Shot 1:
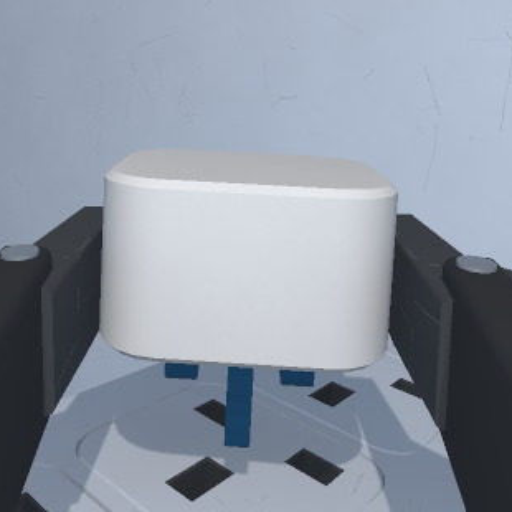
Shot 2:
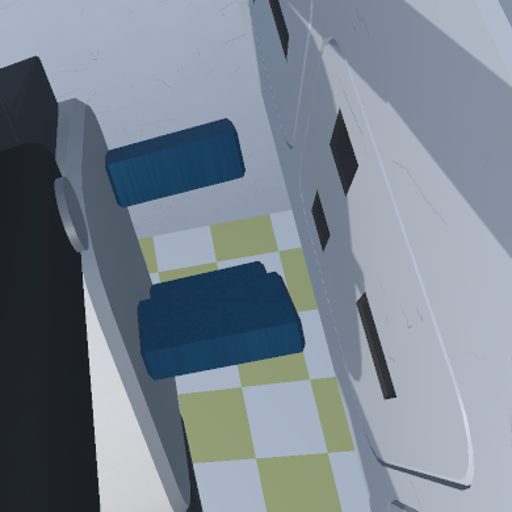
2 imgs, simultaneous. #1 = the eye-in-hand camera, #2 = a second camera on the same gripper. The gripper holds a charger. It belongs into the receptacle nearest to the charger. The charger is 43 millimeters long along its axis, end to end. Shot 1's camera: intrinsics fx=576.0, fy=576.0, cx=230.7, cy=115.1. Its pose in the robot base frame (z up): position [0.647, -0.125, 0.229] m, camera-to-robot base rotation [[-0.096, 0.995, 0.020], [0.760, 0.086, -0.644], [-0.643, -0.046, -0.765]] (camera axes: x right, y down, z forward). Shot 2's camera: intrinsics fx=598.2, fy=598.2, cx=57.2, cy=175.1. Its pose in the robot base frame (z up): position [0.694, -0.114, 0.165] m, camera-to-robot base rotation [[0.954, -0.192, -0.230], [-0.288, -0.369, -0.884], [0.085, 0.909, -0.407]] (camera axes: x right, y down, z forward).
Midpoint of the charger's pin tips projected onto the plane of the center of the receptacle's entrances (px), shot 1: [233, 449]
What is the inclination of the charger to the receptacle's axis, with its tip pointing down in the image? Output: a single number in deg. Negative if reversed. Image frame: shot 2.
-4
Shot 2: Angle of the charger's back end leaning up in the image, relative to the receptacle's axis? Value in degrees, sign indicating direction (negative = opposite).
-4
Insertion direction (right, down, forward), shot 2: [0.95, -0.19, -0.23]
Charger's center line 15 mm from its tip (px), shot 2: [146, 293]
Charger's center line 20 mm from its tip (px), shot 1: [243, 296]
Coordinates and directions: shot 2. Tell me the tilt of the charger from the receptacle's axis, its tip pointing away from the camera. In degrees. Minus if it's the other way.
1
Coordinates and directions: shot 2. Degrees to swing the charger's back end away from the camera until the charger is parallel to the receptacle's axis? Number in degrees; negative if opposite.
1
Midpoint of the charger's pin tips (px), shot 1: [237, 406]
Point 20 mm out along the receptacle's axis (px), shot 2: [168, 301]
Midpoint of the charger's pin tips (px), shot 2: [274, 265]
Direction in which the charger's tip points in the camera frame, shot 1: [-0.05, 1.00, 0.07]
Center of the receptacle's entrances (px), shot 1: [230, 458]
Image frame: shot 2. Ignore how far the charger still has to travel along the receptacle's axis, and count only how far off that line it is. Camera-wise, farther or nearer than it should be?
Farther
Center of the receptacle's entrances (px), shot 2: [353, 274]
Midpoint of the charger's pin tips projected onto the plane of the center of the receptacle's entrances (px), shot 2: [345, 254]
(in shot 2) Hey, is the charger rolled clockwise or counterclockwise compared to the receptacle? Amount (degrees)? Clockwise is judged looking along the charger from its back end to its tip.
39 deg counterclockwise
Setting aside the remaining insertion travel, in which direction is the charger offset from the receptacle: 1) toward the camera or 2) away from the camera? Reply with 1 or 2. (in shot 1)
2
